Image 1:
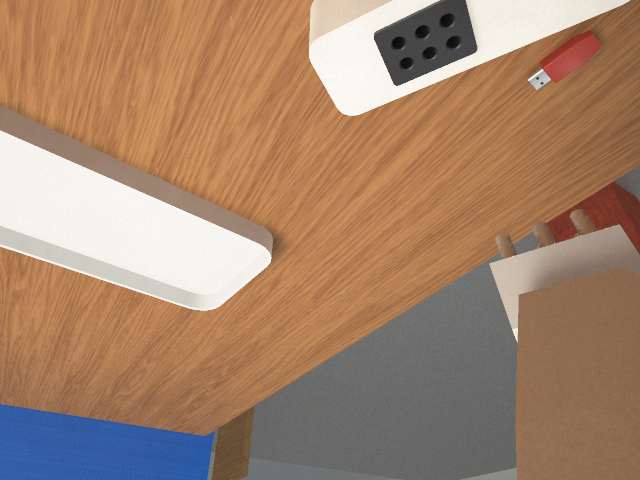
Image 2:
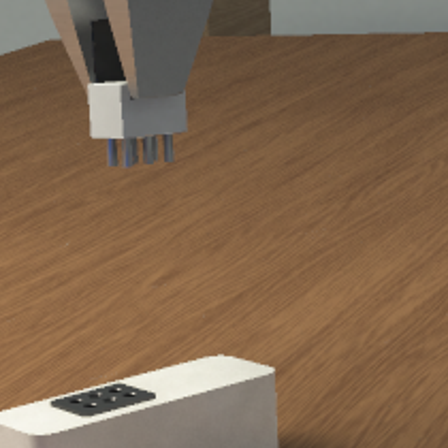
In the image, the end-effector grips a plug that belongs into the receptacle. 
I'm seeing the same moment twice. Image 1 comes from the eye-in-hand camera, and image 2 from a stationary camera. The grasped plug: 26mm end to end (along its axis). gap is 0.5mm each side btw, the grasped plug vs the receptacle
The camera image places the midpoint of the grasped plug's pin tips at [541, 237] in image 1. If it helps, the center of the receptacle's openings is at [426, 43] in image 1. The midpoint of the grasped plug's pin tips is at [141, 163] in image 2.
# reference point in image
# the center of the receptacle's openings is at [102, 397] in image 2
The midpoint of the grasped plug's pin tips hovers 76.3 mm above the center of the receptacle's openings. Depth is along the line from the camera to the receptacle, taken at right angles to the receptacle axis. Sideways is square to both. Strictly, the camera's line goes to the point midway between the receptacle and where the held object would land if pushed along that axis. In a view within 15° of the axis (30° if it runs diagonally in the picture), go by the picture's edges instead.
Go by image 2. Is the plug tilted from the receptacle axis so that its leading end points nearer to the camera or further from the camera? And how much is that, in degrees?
nearer, 5.0°

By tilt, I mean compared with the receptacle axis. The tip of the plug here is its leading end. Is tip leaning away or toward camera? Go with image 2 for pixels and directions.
toward

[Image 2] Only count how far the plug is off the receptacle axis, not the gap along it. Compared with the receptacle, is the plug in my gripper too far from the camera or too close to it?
It's too close to the camera.

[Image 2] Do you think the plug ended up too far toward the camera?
Yes

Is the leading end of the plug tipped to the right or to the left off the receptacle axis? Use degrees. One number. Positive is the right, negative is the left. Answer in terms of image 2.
-0.3
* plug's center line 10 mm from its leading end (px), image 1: [557, 271]
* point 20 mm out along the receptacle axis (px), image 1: [435, 78]
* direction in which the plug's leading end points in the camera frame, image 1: [-0.01, -0.73, 0.68]
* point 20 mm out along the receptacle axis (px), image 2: [98, 338]
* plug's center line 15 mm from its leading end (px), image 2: [138, 115]
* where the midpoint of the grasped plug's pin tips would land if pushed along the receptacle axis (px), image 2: [156, 396]
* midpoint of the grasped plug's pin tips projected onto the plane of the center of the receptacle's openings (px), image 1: [473, 59]
